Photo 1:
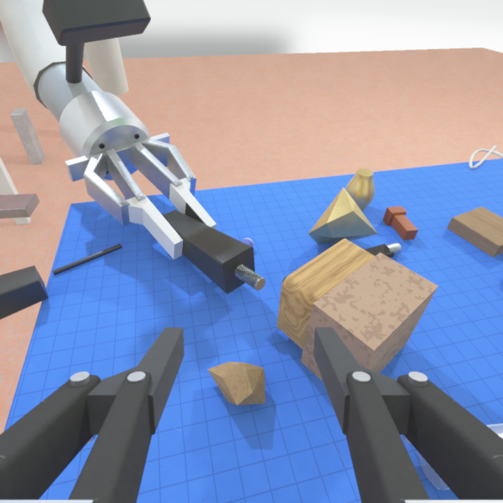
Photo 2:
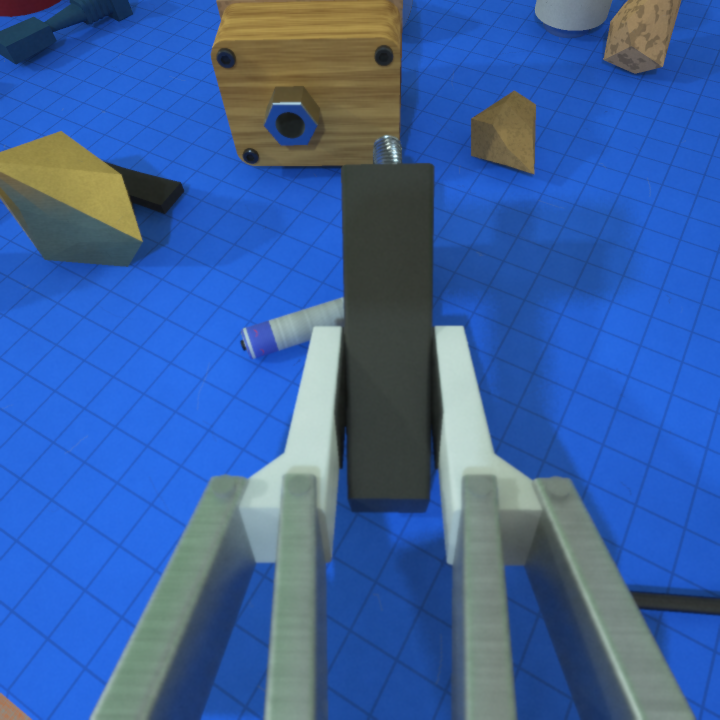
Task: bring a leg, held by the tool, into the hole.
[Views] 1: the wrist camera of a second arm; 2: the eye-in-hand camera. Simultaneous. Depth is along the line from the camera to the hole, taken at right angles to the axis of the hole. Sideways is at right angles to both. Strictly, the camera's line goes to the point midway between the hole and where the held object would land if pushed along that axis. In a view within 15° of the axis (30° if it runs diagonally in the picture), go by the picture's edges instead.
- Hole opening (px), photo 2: (290,125)
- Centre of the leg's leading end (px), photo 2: (387,145)
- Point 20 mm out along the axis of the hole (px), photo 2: (284,162)

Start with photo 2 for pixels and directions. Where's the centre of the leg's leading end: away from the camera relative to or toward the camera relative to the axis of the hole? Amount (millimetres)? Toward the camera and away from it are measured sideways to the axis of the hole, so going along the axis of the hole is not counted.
Toward, 5.7 mm

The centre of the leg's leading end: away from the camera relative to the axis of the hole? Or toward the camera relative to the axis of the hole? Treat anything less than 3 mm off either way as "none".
Toward
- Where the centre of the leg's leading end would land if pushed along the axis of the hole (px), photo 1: (272,294)
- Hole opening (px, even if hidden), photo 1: (307,270)
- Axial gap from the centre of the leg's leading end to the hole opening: 11.7 mm
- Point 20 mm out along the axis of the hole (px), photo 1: (287,256)
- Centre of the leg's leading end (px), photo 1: (260,284)

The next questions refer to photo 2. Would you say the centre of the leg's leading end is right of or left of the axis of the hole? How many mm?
Right, 34.3 mm

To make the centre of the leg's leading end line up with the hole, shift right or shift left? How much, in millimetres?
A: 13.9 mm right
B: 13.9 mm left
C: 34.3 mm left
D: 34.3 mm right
C
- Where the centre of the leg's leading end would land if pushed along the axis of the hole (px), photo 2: (388,124)
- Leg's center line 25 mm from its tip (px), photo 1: (236,268)

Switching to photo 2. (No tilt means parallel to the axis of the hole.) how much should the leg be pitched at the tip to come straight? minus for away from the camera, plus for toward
-7°

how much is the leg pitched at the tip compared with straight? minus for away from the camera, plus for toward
+7°

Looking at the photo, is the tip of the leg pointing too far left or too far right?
It's pointing too far left.

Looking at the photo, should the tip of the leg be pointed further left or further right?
It should be pointed further right.
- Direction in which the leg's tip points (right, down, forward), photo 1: [0.67, 0.40, -0.63]
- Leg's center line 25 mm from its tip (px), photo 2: (387,203)
